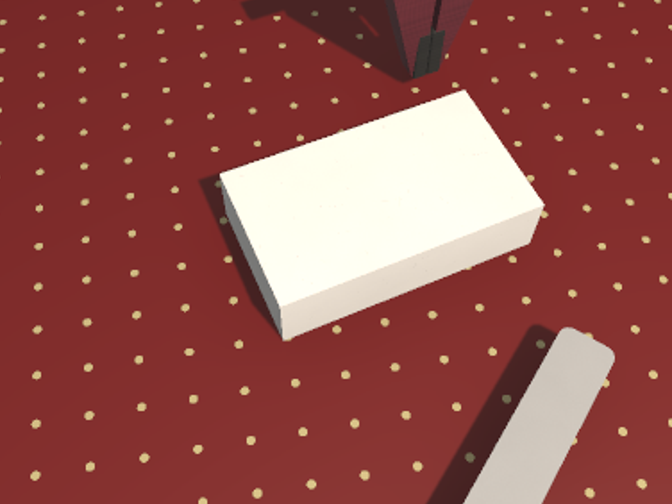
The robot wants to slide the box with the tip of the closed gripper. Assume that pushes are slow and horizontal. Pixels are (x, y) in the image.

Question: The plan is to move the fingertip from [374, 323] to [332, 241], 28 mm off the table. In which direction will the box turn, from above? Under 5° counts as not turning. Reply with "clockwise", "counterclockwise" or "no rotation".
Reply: clockwise
